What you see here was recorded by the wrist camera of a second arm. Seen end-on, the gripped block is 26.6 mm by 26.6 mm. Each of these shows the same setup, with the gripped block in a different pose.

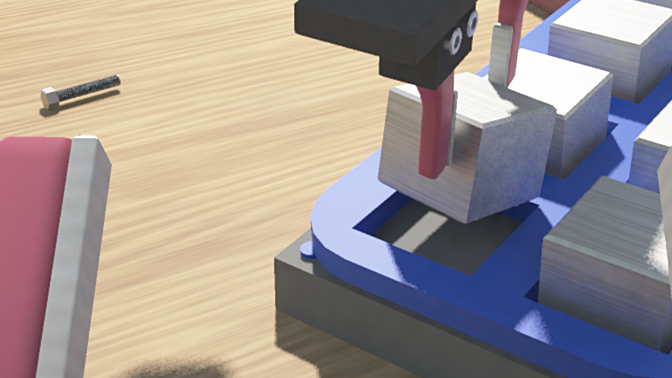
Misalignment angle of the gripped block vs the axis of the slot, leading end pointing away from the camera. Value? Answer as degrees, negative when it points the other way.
-11

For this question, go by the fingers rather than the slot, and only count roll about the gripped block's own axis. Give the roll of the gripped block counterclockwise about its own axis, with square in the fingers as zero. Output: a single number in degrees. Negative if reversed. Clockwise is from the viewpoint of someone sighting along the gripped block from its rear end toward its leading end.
-19

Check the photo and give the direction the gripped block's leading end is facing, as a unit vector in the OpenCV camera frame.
[-0.12, 0.90, 0.42]

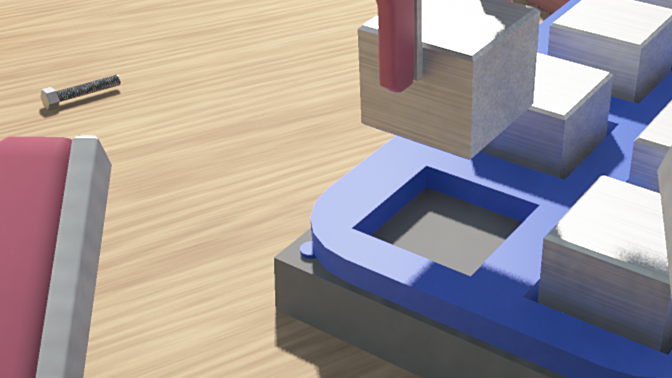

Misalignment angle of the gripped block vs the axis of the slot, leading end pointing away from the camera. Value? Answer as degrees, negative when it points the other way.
0

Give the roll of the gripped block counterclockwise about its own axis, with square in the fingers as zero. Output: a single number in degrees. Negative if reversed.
0

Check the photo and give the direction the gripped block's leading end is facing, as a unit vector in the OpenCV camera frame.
[0.02, 0.82, 0.58]

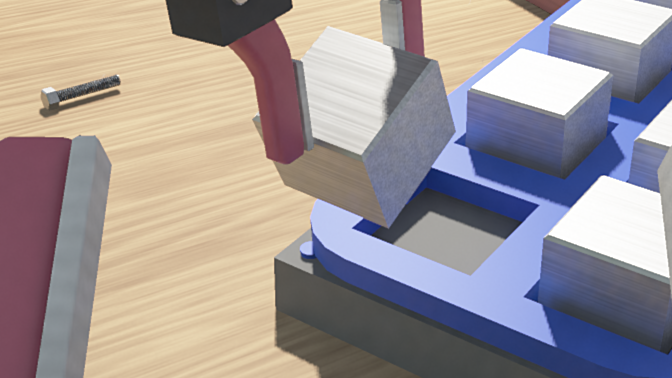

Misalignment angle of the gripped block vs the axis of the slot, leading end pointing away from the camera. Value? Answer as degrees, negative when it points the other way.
19

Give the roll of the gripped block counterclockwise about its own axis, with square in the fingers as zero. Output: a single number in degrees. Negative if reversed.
0

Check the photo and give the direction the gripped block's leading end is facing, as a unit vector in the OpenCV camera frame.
[0.22, 0.57, 0.79]

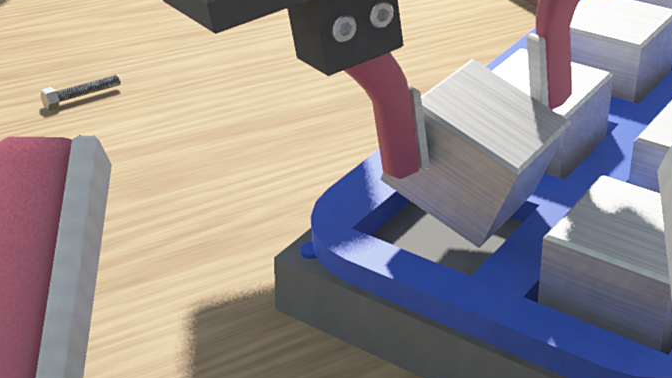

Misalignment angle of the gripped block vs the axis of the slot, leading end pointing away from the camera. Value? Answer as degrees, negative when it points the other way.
7

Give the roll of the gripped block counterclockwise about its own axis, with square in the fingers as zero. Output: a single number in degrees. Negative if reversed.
21

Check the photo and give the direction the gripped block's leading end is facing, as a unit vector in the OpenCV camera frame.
[-0.29, 0.70, 0.65]

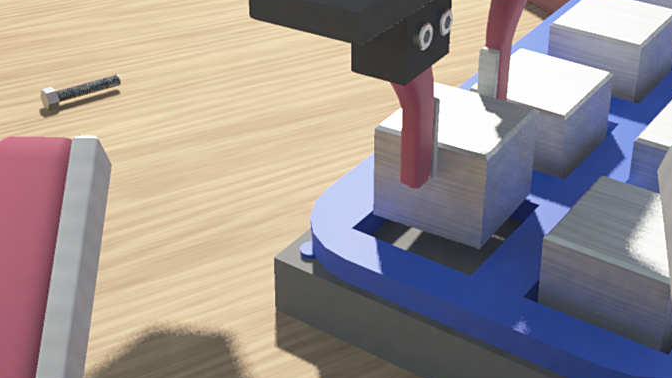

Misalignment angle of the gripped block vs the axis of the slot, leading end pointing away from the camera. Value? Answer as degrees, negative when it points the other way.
-3

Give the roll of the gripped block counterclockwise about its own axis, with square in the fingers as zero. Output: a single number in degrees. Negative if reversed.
0

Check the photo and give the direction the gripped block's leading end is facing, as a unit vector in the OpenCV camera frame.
[-0.02, 0.85, 0.53]

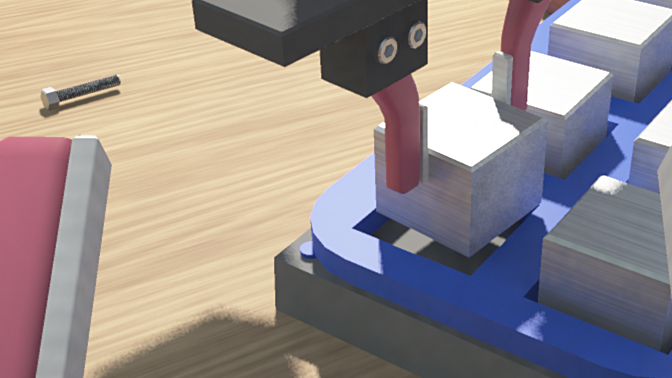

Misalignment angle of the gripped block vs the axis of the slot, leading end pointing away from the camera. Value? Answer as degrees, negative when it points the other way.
0

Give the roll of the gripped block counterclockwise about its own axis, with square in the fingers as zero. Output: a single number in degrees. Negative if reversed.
0

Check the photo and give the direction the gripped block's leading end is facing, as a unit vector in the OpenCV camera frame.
[0.02, 0.82, 0.58]

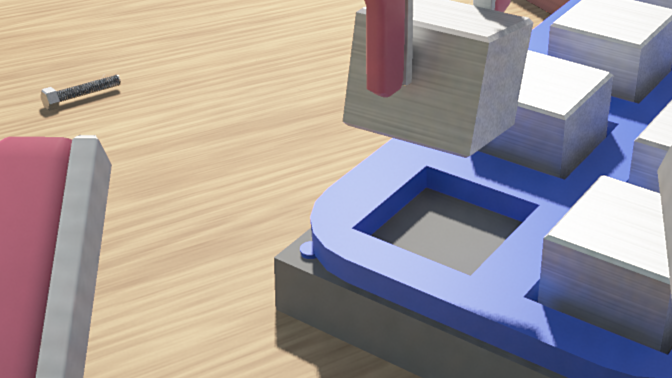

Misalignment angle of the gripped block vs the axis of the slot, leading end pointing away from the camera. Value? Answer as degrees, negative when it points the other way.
-13

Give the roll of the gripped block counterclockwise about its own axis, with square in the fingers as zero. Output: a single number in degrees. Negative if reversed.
9

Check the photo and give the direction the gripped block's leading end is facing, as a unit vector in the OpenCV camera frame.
[-0.13, 0.91, 0.38]

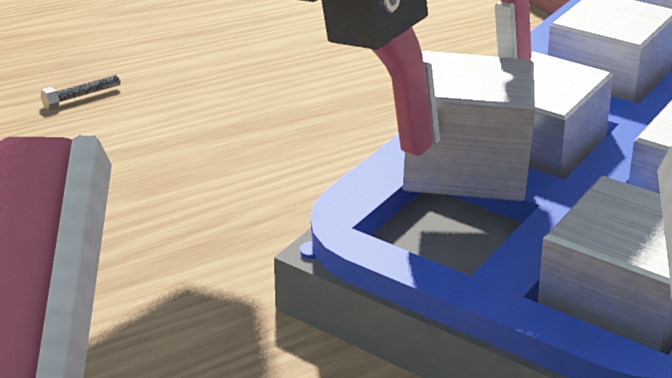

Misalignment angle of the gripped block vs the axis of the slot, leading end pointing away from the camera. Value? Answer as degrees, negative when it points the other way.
-5

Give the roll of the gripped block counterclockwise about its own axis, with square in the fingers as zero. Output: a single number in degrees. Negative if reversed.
28

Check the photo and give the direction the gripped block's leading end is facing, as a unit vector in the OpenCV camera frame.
[-0.04, 0.86, 0.50]
